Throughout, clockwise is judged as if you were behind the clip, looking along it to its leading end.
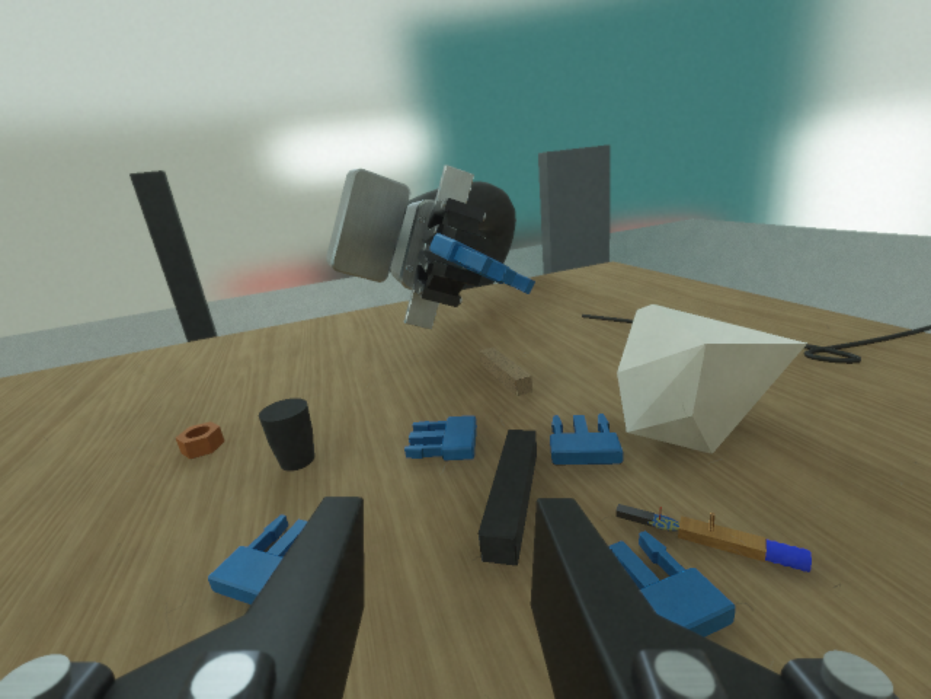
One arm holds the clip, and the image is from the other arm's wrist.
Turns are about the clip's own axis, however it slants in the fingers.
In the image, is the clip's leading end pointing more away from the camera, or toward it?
toward

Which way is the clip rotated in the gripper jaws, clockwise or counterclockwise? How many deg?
7° counterclockwise
